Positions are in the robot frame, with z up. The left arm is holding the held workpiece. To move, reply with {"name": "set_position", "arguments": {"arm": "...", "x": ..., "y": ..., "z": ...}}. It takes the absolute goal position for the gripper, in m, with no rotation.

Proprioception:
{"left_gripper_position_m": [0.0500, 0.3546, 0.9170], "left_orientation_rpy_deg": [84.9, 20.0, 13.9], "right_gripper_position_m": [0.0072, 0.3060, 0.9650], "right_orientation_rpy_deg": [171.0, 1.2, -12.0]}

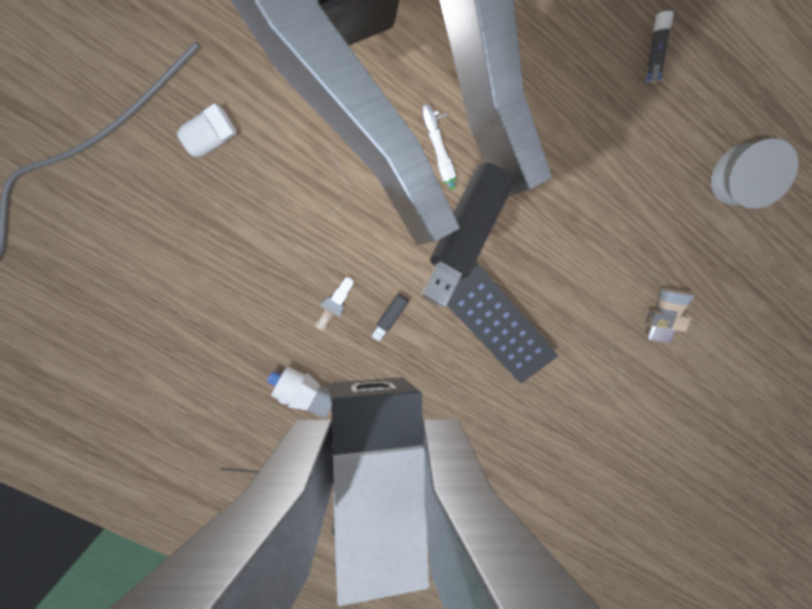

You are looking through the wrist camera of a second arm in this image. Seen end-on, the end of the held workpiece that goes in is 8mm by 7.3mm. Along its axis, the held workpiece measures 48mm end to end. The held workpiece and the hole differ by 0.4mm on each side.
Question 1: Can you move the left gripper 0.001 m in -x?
{"name": "set_position", "arguments": {"arm": "left", "x": 0.0490, "y": 0.3546, "z": 0.9170}}

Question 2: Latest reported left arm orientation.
[84.9, 20.0, 13.9]
